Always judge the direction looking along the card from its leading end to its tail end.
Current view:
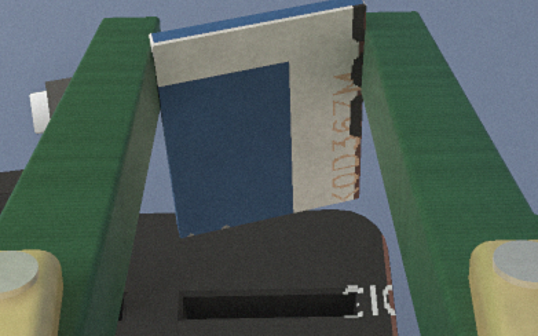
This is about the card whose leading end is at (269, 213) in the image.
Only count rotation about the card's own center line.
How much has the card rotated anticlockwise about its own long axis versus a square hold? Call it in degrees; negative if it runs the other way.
-13.6
